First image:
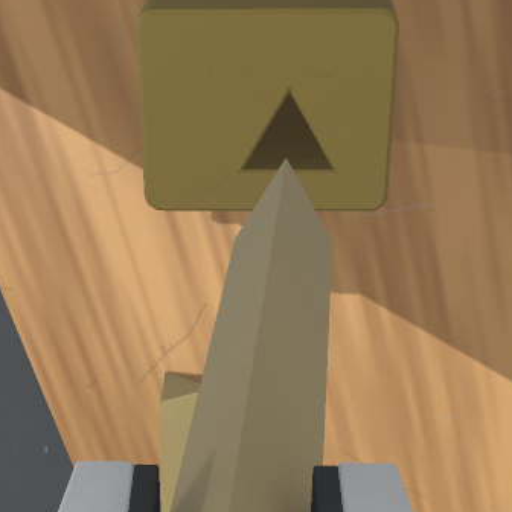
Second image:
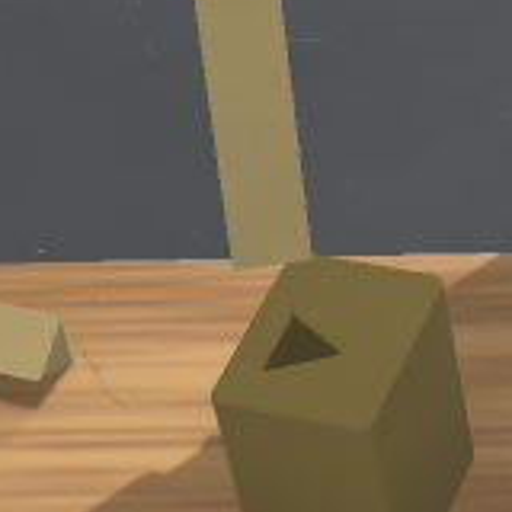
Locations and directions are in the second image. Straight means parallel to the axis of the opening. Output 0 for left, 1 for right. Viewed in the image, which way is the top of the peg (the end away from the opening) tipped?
1
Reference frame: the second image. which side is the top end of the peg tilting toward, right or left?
right
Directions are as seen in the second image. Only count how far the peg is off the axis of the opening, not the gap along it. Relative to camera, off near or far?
Far
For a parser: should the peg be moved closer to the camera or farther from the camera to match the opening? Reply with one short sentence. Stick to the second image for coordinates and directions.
It should be moved closer to the camera.
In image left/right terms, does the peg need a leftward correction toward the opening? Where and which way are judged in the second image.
No
